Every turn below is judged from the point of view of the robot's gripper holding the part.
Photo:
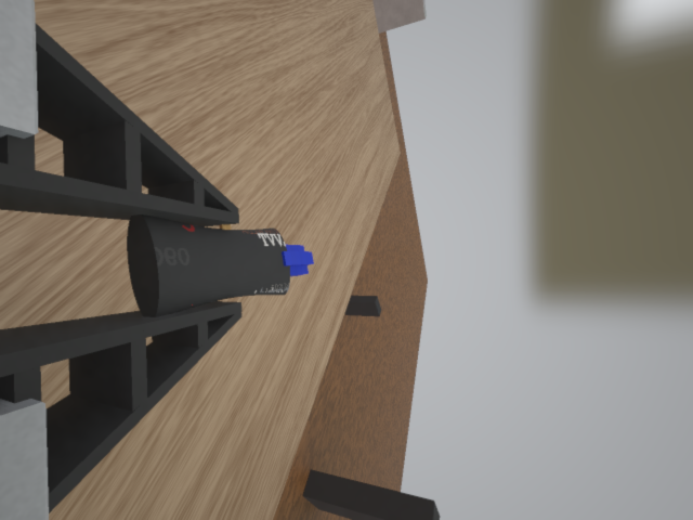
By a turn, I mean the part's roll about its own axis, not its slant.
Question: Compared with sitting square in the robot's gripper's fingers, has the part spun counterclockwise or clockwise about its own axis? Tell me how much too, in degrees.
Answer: 10.0° counterclockwise

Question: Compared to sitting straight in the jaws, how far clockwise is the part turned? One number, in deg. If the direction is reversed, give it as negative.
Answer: -10.0
